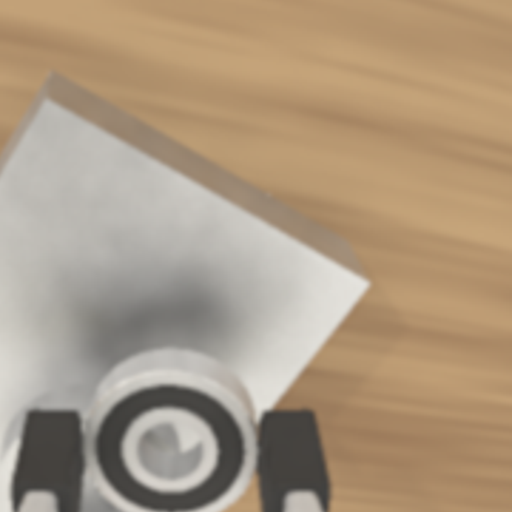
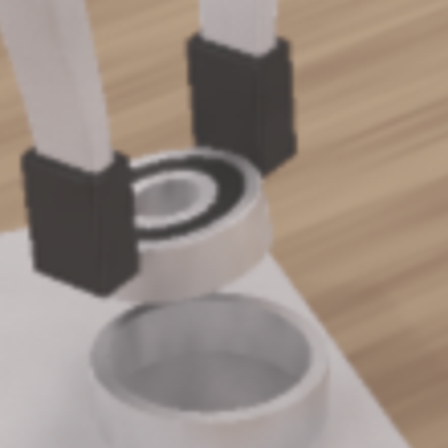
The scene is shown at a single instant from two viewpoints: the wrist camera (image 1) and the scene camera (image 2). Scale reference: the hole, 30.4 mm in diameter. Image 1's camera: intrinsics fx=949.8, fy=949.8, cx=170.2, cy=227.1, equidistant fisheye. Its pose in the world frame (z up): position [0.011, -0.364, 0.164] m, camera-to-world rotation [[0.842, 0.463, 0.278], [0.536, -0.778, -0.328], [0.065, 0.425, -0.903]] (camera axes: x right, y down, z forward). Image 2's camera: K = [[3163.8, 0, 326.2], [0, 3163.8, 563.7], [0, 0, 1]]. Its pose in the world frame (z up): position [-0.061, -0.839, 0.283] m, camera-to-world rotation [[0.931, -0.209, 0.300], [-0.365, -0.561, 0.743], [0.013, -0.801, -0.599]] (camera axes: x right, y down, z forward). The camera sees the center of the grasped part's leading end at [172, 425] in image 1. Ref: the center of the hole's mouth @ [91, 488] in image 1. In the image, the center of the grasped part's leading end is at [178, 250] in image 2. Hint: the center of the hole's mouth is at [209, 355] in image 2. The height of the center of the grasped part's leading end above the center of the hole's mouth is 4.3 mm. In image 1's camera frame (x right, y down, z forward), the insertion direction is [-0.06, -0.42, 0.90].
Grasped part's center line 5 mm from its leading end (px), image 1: [171, 439]
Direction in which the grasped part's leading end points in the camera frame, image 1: [0.05, -0.27, 0.96]
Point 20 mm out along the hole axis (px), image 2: [208, 238]
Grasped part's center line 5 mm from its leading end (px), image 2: [171, 222]
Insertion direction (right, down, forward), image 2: [-0.01, 0.80, 0.60]
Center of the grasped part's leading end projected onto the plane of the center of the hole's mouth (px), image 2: [179, 274]
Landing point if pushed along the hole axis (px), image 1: [171, 411]
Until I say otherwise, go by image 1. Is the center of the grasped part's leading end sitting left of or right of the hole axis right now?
Right
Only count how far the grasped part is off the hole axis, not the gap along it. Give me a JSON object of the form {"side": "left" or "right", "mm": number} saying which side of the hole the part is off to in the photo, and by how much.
{"side": "right", "mm": 15.3}
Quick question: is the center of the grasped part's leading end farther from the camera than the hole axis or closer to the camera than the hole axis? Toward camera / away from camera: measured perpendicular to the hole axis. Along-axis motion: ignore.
Closer
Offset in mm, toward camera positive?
17.4 mm
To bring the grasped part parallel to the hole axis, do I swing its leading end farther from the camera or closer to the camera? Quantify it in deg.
Closer, 9°
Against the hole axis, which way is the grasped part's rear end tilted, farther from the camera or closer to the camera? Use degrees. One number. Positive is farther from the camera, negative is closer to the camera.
-9
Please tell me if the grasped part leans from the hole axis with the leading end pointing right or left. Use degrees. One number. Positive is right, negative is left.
+6
